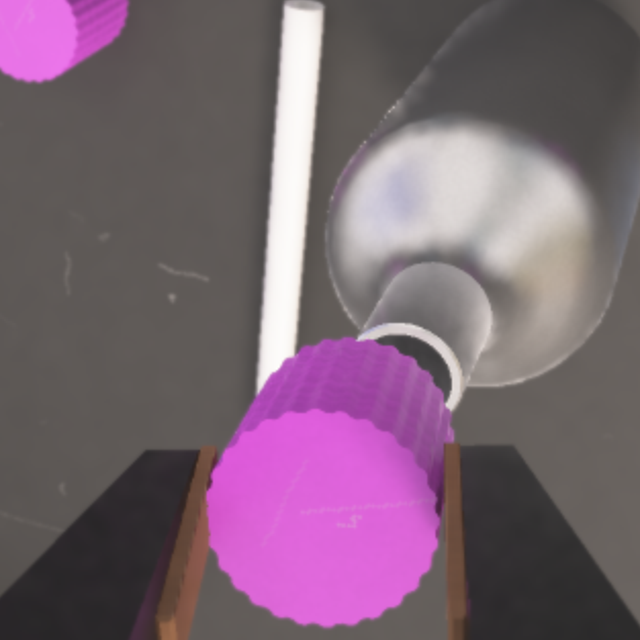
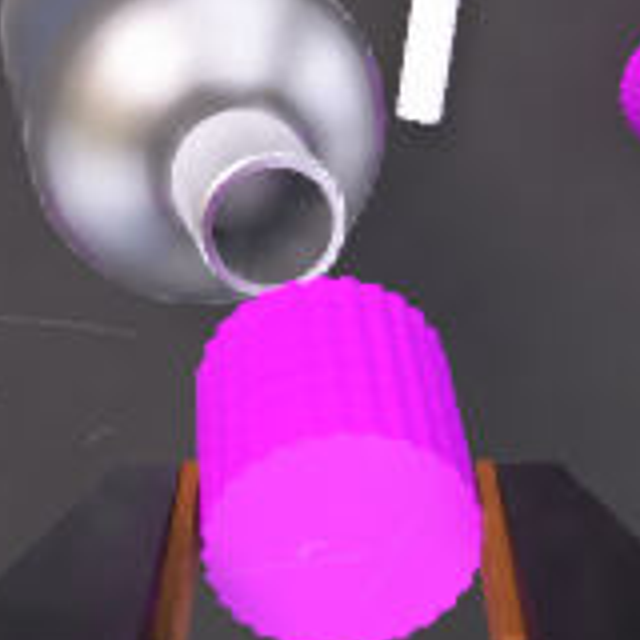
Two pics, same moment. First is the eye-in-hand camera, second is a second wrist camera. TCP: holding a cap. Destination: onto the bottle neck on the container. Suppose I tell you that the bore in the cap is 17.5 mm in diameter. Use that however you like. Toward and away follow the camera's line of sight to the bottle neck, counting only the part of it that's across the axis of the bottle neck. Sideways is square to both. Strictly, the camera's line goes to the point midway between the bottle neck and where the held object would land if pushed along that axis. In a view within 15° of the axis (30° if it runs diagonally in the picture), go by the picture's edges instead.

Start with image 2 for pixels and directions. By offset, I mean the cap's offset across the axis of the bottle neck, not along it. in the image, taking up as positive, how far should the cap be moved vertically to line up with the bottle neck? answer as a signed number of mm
+7.0 mm
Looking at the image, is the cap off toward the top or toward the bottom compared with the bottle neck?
It's off toward the bottom of the image.
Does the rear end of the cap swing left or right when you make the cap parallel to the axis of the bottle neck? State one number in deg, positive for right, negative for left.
+9
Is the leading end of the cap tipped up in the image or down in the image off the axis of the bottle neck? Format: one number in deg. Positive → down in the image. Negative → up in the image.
-11
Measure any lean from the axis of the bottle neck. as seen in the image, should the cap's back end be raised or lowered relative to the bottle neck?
it should be raised.
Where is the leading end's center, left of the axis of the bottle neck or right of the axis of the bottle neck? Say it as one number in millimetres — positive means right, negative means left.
-0.8
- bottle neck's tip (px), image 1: (403, 378)
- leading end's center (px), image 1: (352, 434)
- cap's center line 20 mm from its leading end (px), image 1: (326, 506)
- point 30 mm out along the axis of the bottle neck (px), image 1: (337, 506)
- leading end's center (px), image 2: (322, 384)
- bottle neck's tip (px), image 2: (273, 227)
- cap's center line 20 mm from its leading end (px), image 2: (340, 520)
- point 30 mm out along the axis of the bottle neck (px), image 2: (342, 329)
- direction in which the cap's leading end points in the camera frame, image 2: [-0.09, -0.47, 0.88]
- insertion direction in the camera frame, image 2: [-0.25, -0.29, 0.92]
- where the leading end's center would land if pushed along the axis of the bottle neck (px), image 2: (267, 290)
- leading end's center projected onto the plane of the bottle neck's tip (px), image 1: (408, 331)
